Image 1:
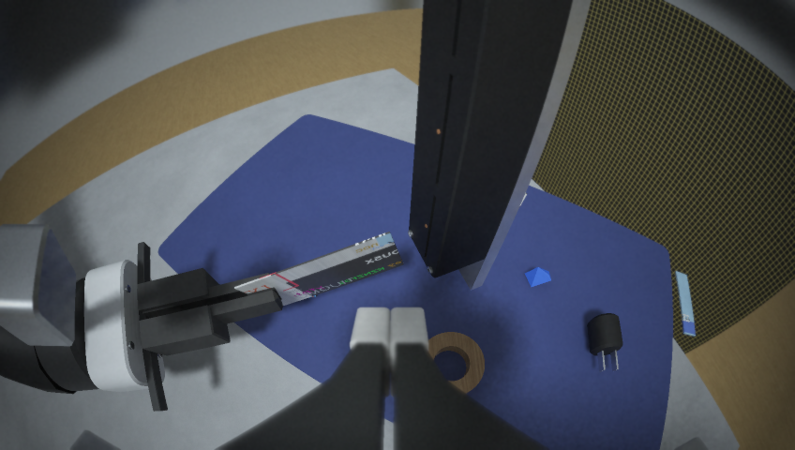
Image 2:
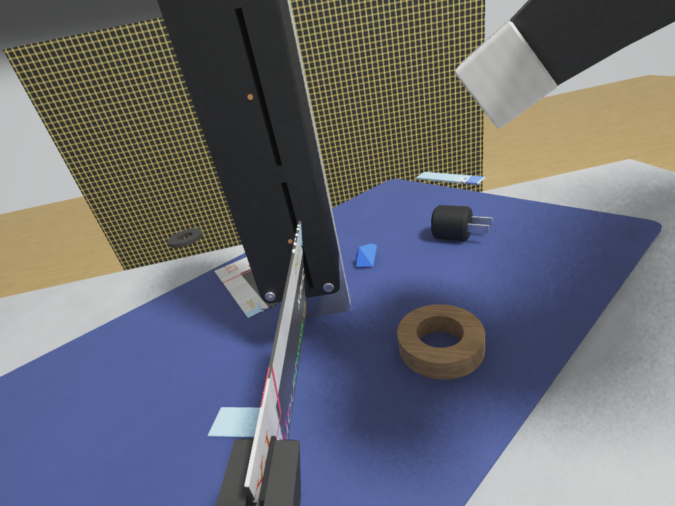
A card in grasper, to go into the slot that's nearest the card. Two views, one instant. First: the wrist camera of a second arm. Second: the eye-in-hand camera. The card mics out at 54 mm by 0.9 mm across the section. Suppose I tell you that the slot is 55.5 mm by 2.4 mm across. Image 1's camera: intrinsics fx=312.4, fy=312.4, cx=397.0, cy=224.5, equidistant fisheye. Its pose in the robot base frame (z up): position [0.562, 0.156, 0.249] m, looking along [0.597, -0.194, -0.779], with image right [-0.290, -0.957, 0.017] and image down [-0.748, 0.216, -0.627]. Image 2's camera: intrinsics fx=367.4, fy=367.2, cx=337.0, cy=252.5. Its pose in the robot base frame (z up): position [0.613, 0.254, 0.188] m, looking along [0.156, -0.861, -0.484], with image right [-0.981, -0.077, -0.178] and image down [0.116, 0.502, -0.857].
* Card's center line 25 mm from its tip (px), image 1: (355, 265)
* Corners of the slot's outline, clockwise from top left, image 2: (280, 183), (286, 182), (313, 288), (309, 289)
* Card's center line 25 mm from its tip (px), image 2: (294, 319)
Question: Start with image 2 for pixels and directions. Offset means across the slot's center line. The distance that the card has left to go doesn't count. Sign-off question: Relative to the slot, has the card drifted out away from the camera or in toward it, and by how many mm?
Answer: Out away from the camera, 4.2 mm
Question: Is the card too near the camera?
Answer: No
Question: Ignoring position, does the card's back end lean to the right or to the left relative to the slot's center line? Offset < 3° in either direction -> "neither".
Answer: neither
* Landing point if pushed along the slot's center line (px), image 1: (430, 239)
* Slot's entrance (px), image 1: (429, 231)
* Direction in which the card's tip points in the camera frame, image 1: [0.94, -0.34, 0.01]
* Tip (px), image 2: (302, 271)
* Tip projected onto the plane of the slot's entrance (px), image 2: (305, 248)
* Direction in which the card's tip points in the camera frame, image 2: [0.05, -0.68, 0.73]
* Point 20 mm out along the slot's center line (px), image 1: (395, 242)
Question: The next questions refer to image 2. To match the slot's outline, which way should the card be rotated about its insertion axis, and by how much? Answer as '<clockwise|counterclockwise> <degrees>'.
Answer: counterclockwise 12
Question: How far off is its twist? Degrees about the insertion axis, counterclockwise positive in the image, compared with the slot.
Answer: -12
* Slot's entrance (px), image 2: (298, 239)
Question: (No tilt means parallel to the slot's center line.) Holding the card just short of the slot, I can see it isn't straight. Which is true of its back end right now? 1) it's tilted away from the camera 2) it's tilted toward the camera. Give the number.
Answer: 1
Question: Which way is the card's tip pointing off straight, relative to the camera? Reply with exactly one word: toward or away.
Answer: toward
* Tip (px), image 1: (397, 250)
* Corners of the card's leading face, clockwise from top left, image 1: (390, 232), (403, 262), (403, 264), (390, 234)
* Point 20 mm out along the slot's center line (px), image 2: (294, 262)
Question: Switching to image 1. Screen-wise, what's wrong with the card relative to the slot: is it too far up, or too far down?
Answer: It's too far down on the screen.
